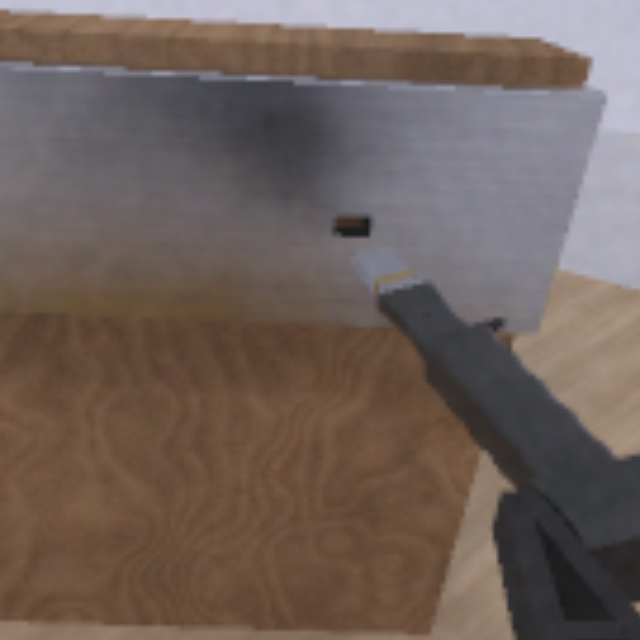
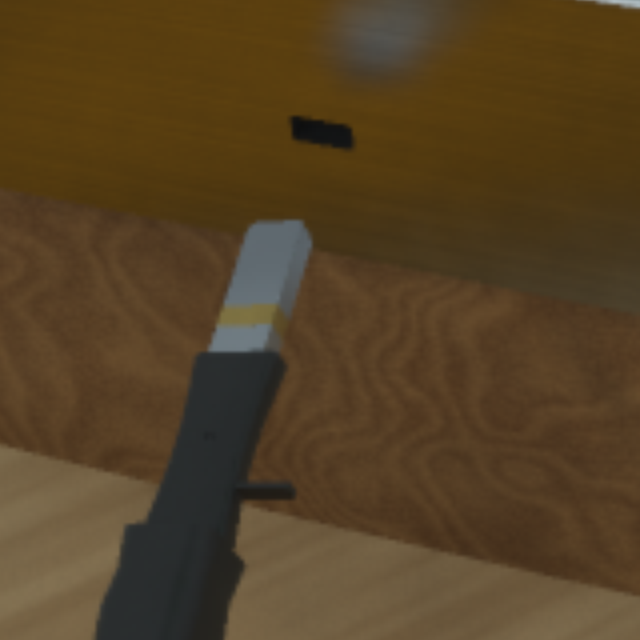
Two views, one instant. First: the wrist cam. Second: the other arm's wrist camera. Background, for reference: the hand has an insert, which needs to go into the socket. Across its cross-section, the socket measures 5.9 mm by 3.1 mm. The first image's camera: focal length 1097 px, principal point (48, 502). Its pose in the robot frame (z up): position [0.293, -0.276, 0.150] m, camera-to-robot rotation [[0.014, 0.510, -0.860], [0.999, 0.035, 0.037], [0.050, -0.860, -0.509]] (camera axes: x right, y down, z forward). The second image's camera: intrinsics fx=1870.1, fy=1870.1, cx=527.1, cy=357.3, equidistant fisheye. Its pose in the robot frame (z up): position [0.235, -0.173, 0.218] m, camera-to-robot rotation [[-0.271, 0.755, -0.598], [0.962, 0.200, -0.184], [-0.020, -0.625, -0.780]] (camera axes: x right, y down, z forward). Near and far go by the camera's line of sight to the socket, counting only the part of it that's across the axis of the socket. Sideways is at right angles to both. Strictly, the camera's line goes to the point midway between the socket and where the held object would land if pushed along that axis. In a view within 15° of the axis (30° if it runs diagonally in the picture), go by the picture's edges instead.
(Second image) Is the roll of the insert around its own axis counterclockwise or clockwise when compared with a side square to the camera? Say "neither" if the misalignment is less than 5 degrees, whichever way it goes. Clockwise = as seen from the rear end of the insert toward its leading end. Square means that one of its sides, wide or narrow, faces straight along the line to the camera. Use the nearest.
counterclockwise
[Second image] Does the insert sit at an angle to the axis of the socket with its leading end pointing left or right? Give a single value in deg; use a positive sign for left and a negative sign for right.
7
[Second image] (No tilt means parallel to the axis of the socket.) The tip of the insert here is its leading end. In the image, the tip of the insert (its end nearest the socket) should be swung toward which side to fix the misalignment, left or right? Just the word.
right
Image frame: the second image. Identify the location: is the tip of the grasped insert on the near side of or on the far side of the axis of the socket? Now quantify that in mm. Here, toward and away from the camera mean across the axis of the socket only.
far side, 1 mm
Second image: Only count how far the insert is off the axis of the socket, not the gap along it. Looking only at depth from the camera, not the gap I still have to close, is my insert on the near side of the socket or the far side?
It's on the far side.
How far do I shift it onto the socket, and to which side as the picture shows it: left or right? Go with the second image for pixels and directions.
1 mm to the left
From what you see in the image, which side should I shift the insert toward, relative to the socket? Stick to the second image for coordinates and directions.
The left
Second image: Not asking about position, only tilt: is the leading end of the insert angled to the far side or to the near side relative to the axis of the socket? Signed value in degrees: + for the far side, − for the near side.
-1
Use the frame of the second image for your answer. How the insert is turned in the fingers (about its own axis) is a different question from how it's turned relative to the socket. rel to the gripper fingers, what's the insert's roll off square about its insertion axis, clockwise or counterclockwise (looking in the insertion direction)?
counterclockwise
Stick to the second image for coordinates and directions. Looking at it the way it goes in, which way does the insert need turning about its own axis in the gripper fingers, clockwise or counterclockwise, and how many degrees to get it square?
12° clockwise
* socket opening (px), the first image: (352, 226)
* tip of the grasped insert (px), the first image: (369, 256)
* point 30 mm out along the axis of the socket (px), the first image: (411, 293)
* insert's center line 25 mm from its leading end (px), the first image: (438, 333)
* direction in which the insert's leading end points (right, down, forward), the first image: [-0.11, -0.57, 0.81]
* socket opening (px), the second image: (321, 133)
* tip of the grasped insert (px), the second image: (282, 229)
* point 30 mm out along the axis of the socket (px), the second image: (193, 393)
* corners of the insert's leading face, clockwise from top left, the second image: (254, 223), (300, 219), (309, 235), (264, 238)
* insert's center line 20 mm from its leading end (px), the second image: (221, 424)
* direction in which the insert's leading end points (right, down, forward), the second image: [0.17, -0.81, 0.55]
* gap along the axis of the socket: 11 mm
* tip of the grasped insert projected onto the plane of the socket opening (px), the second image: (324, 144)
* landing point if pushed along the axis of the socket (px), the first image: (351, 235)
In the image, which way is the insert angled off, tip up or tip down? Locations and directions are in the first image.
Tip up
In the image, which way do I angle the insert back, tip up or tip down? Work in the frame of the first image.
Tip down
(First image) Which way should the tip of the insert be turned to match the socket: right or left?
Right
